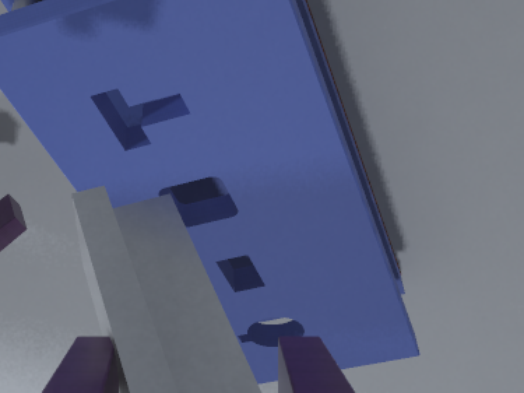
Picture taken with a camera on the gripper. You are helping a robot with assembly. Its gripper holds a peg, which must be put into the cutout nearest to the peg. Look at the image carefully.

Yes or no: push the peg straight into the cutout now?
No. Swing the peg's back end 18° left and 10° away from the camera, pivoting on its tip. Roll it 21° counterclockwise, as seen from its back end. Move the peg 2.1 mm right and 3.4 mm away from the camera. Then push it straight in.
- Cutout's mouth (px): (146, 114)
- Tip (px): (124, 217)
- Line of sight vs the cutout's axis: 45°
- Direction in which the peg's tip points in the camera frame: [-0.33, -0.50, 0.80]
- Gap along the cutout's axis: 26.4 mm
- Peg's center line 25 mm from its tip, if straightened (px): (109, 376)
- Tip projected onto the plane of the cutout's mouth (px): (136, 99)
